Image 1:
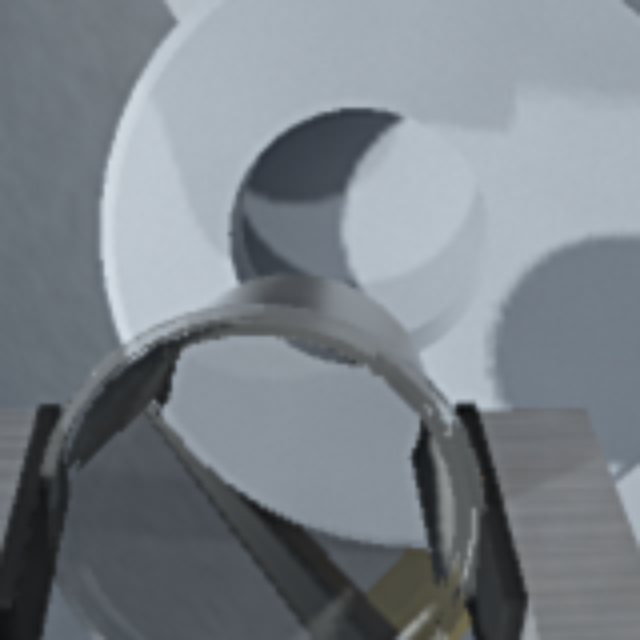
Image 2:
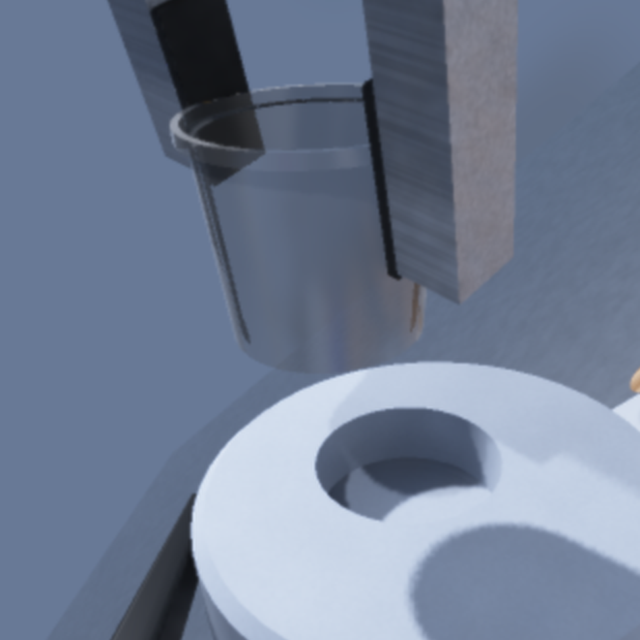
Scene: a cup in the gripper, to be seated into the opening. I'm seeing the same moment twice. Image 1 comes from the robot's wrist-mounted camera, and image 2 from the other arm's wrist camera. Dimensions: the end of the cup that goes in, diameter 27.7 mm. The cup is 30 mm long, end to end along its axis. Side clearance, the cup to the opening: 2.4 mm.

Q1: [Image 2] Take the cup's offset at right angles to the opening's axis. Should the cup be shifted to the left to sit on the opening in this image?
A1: No
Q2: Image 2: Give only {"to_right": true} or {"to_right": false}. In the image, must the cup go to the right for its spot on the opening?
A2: {"to_right": true}
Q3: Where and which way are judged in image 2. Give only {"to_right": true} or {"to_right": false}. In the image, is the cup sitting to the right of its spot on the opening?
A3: {"to_right": false}
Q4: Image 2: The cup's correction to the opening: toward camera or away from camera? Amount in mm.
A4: Away from camera, 4.8 mm.
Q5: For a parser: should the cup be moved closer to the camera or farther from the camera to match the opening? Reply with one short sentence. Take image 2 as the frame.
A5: It should be moved farther from the camera.
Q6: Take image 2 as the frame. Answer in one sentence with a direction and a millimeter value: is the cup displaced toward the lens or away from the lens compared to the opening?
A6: It is displaced 4.8 mm toward the lens.
